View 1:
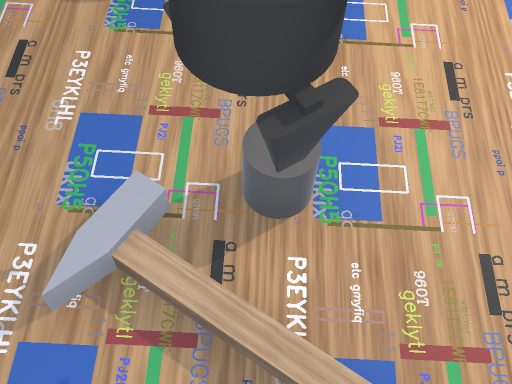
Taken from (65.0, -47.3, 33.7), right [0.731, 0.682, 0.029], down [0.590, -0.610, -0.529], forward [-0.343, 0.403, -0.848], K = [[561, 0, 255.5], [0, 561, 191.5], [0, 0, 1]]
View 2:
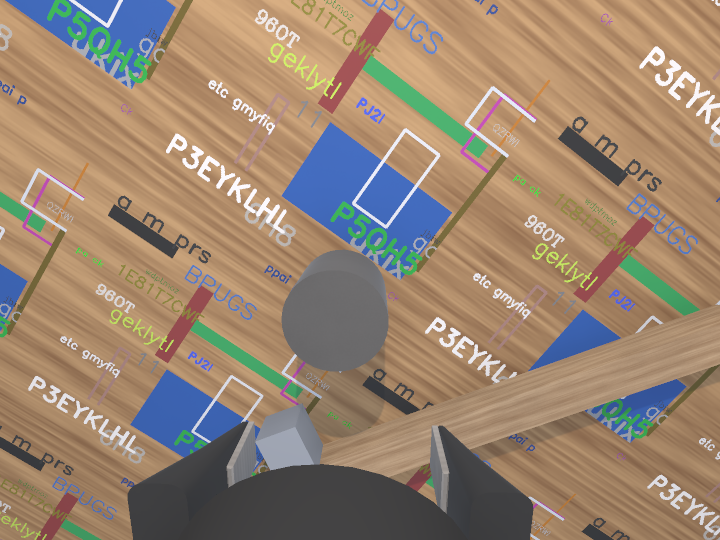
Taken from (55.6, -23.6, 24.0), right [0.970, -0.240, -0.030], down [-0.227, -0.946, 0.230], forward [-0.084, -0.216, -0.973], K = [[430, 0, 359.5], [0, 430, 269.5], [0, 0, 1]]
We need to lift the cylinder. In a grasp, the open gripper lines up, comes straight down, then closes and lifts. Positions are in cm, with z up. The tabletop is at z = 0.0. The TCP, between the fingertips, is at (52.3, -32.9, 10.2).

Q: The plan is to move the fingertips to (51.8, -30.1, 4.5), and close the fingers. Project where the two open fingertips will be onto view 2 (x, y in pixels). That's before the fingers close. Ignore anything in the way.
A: (262, 321) and (394, 323)

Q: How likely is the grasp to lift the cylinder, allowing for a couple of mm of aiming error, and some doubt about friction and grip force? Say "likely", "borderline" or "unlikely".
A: likely
